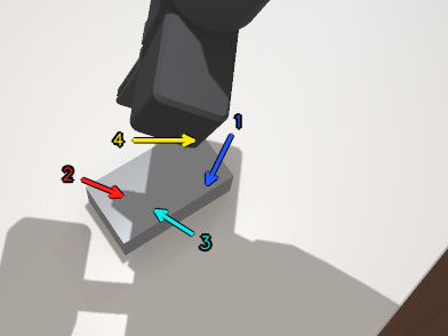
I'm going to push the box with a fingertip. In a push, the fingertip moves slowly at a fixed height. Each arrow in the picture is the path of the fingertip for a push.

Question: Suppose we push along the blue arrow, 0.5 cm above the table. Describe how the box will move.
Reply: It slides, and turns clockwise by about 15° (seen from above).

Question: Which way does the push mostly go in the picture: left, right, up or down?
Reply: down

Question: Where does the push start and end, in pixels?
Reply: From (231, 135) to (207, 183)
